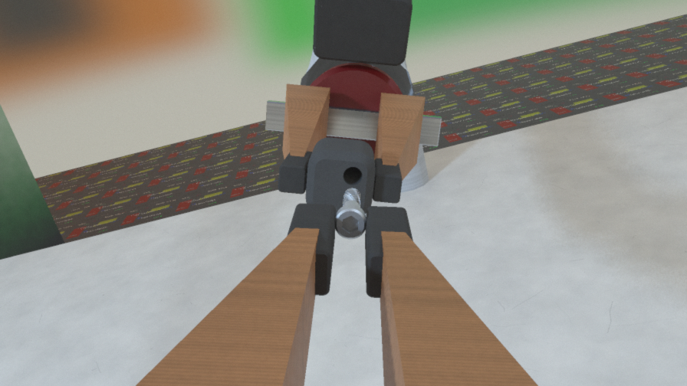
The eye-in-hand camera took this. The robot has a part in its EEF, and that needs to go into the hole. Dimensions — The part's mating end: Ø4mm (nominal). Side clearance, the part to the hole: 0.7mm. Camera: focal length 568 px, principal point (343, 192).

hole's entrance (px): (352, 176)
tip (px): (352, 195)
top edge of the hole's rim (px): (352, 166)
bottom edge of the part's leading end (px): (352, 204)
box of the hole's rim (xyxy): [343, 166, 362, 185]
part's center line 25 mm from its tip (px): (350, 223)
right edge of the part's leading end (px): (360, 195)
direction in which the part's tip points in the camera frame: [0.03, -0.21, 0.98]
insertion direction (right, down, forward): [0.03, -0.27, 0.96]
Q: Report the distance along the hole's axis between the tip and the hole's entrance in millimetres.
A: Unclear from nearly end-on: about 15 to 32 mm. A look from the side would settle it.
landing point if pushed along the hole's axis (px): (353, 169)
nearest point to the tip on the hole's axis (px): (351, 203)
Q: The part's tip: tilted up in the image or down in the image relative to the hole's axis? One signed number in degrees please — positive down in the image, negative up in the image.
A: 3
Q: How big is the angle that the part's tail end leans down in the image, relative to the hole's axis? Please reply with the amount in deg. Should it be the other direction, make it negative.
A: -3
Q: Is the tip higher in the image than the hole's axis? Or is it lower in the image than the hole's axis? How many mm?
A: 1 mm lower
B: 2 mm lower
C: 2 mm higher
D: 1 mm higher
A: C
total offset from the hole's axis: 2 mm
